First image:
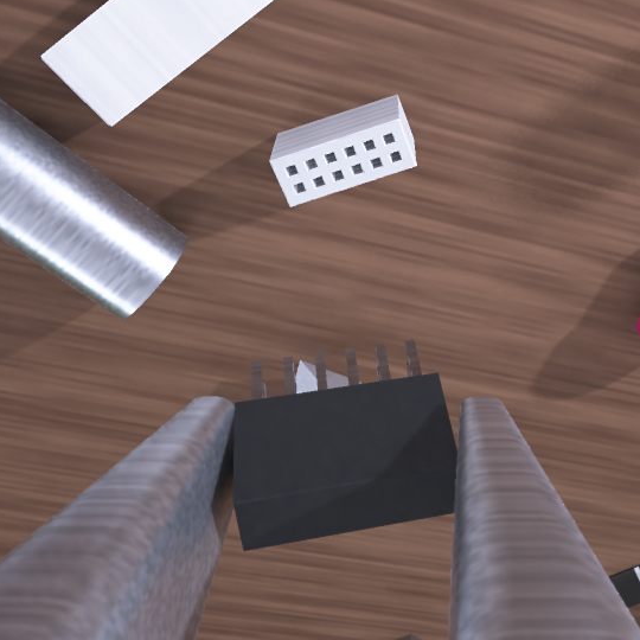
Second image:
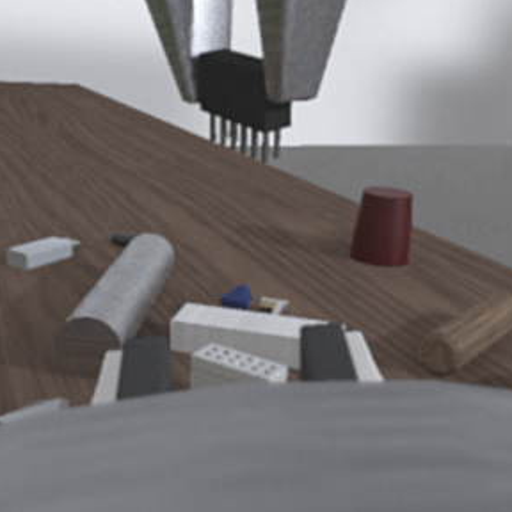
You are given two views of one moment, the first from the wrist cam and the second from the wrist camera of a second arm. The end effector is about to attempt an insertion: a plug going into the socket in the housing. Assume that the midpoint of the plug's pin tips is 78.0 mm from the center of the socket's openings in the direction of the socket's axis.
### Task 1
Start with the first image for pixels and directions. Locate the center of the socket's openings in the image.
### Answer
[343, 164]
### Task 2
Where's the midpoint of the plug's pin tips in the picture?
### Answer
[335, 364]
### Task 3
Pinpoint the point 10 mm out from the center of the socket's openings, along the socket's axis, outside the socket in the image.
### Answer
[342, 180]
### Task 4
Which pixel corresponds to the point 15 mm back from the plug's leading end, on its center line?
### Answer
[343, 433]
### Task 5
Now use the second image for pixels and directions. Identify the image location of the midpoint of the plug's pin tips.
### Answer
[244, 149]
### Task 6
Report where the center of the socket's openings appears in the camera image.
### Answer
[239, 359]
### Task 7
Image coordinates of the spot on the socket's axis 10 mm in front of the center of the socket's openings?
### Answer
[240, 335]
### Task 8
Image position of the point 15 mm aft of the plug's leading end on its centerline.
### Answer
[244, 103]
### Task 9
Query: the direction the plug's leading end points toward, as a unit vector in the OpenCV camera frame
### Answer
[-0.01, 0.85, 0.52]
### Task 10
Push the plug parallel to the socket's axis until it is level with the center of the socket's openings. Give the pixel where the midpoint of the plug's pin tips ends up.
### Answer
[231, 364]
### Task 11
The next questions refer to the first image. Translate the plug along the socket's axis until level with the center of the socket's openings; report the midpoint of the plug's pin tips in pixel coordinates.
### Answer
[349, 180]
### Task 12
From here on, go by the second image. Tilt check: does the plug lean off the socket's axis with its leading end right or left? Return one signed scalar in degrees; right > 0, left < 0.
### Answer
3
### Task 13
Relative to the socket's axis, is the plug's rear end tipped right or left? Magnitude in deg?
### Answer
3 degrees left
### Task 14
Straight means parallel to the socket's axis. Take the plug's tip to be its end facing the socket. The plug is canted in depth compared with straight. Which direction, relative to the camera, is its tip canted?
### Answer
Away from the camera
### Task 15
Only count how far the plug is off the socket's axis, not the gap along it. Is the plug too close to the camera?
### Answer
Yes.
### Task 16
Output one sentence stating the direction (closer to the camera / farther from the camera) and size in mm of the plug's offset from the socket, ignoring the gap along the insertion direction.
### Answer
The plug is 4 mm closer to the camera.
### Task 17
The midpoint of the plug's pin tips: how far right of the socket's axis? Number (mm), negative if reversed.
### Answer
-3
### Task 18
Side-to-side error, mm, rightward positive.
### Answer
-3 mm
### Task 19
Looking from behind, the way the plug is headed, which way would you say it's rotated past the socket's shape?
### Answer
Clockwise.
